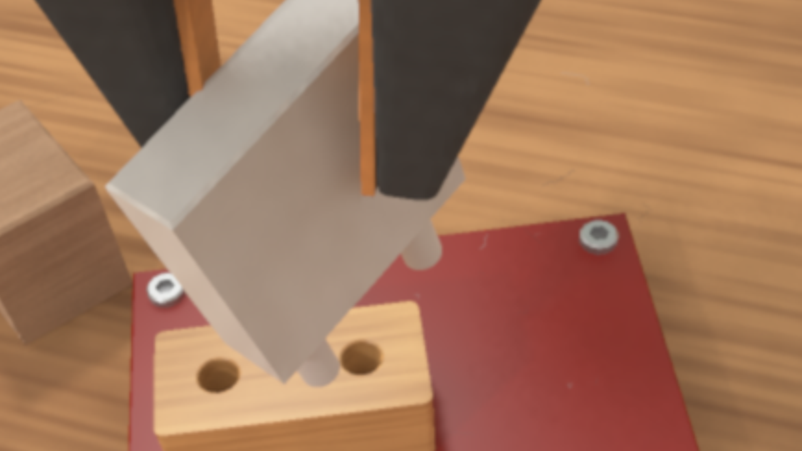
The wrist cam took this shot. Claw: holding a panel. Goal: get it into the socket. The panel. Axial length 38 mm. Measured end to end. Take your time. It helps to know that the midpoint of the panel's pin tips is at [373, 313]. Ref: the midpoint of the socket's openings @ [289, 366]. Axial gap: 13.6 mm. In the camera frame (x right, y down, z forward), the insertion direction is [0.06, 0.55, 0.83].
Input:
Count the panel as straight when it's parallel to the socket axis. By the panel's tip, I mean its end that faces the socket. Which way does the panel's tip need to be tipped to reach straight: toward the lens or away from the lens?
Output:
Toward the lens, by 3°.
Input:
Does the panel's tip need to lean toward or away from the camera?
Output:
It needs to lean toward the camera.
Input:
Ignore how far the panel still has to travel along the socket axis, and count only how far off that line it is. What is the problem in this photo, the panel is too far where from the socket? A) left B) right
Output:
B
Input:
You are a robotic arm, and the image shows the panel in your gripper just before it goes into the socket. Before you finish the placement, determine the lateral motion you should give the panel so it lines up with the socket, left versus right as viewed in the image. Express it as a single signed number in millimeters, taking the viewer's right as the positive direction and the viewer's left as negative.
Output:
-11 mm
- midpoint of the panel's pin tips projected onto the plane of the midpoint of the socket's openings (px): [381, 380]
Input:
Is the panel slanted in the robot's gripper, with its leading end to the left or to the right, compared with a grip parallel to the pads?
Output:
right
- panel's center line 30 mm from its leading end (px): [284, 143]
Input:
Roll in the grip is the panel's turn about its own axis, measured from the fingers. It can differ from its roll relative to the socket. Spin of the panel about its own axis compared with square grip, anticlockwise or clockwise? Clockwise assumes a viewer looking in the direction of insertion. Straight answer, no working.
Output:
clockwise
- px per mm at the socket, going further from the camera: 6.2
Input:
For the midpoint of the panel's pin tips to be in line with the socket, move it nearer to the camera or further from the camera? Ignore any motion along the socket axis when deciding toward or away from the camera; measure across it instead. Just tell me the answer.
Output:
further
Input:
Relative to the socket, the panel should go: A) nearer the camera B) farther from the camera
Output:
B
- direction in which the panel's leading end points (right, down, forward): [0.27, 0.45, 0.85]
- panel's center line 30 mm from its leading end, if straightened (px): [351, 113]
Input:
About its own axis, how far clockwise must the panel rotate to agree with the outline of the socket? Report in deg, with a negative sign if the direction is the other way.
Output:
42
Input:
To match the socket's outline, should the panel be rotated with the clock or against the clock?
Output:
with
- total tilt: 13°
